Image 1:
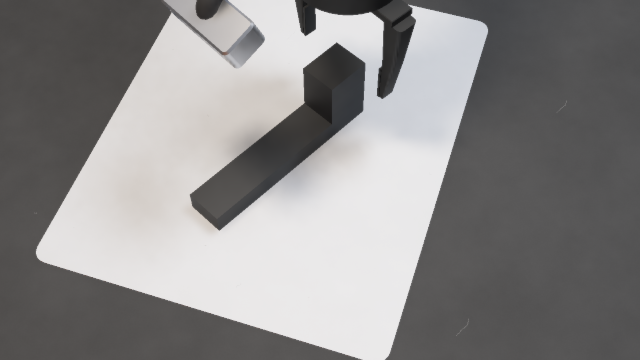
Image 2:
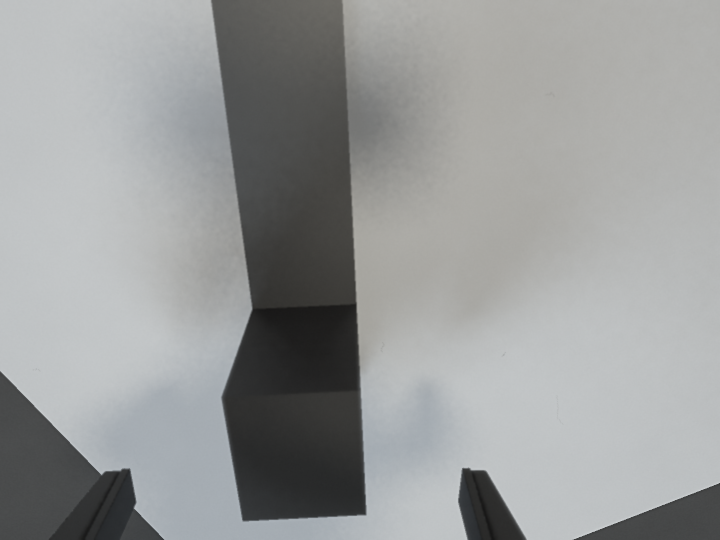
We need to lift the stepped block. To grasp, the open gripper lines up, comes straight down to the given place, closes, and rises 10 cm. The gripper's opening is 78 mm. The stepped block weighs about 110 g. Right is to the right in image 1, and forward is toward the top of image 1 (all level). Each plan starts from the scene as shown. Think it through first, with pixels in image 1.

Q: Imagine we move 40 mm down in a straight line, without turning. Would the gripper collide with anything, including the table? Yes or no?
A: Path of the gripper's tip: [345, 61] to [344, 95]
Height above the table: 54 mm to 14 mm
Nothing is in the way.
Answer: No

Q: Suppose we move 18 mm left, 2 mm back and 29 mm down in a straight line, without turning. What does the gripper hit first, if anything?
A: Path of the gripper's tip: [345, 61] to [321, 88]
Height above the table: 54 mm to 26 mm
Nothing is in the way.
Answer: Nothing

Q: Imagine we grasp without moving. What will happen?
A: Open fingertips: [310, 33] and [381, 91]
Their height above the table: 54 mm
Way in: clear.
The fingers overlap it by 4 mm from their tips.
Width at the pads: 30 mm
Once gripped, the pads press on it head-on.
Weight: about 110 g
Center of mass: [300, 126], 48 mm horizontally from the middle of where it's gripped
The pads can hold that.
Answer: It's held firmly, and lifts cleanly.

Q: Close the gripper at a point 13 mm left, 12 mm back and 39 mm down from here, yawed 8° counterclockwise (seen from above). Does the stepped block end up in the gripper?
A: Open fingertips: [290, 81] and [367, 132]
Their height above the table: 16 mm
Way in: clear.
The fingers overlap it by 42 mm from their tips.
Width at the pads: 30 mm
Once gripped, the pads press on it about 5° from head-on.
Weight: about 110 g
Center of mass: [300, 126], 30 mm horizontally from the middle of where it's gripped
The pads can hold that.
Answer: Yes.

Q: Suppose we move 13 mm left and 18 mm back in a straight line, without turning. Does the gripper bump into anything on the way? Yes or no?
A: Path of the gripper's tip: [345, 61] to [327, 81]
Height above the table: 54 mm to 54 mm
Nothing is in the way.
Answer: No

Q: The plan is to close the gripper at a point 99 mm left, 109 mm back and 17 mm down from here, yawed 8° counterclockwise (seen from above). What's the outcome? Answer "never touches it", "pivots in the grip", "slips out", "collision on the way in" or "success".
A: Open fingertips: [166, 167] and [246, 228]
Their height above the table: 37 mm
Way in: clear.
Between the pads: nothing. They close 21 mm short of it.
Answer: never touches it

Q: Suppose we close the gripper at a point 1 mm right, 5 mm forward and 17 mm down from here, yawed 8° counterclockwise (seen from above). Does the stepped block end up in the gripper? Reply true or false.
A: Open fingertips: [307, 47] and [386, 97]
Their height above the table: 38 mm
Way in: clear.
The fingers overlap it by 20 mm from their tips.
Width at the pads: 29 mm
Once gripped, the pads press on it head-on.
Weight: about 110 g
Center of mass: [300, 126], 53 mm horizontally from the middle of where it's gripped
The pads can hold that.
Answer: true
